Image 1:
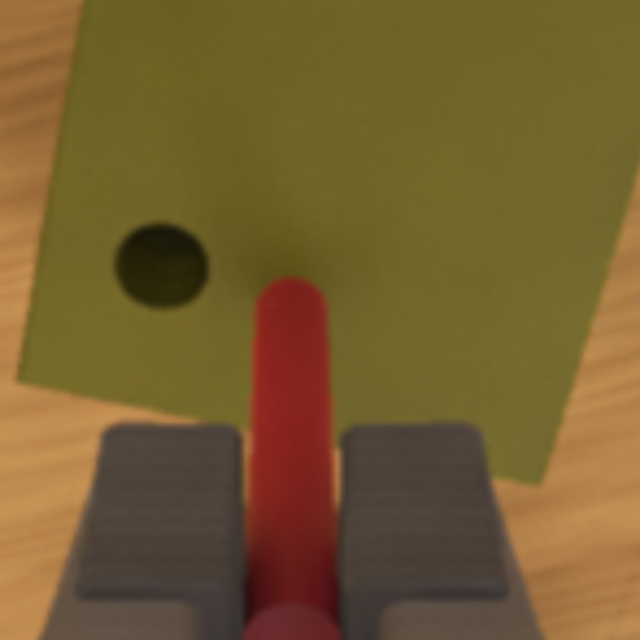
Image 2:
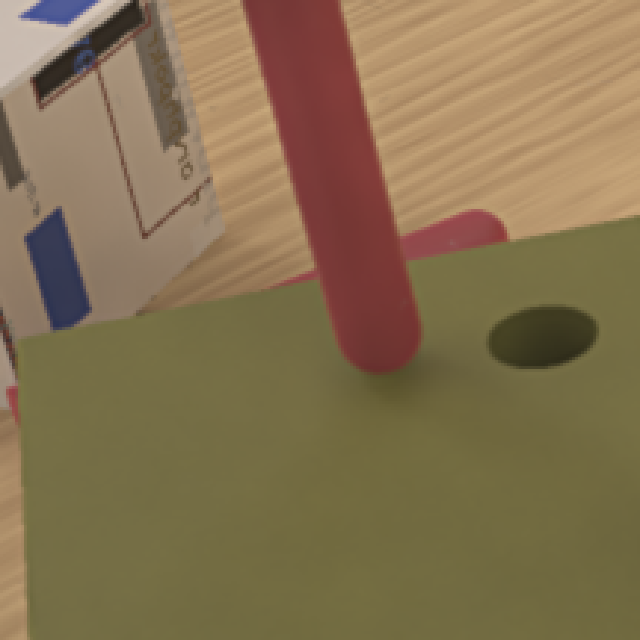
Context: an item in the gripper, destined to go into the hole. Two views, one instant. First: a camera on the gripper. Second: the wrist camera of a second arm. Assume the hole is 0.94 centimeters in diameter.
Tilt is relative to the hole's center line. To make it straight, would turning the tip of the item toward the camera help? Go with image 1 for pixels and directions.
No
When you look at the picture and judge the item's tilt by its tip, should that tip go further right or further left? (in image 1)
The tip should go further right.
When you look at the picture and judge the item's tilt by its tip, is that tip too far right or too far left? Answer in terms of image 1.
The tip is too far left.
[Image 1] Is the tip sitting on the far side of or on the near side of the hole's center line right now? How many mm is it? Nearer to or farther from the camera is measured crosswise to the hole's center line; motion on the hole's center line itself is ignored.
1 mm to the far side
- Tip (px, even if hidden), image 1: (291,297)
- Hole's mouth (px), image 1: (161,267)
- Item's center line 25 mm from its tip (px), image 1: (291,429)
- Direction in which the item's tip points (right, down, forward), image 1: [0.00, -0.39, 0.92]
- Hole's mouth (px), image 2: (542,336)
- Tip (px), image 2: (387,365)
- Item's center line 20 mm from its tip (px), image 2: (333,161)
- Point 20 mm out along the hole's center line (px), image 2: (508,135)
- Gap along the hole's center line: 0 mm
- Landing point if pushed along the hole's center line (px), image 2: (388,366)
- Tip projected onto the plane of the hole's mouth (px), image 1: (291,296)
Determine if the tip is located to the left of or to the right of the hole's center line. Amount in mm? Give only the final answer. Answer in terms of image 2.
13 mm left
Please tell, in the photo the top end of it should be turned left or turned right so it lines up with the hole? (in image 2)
right
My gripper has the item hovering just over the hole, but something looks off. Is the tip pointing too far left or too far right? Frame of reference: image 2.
Too far right.
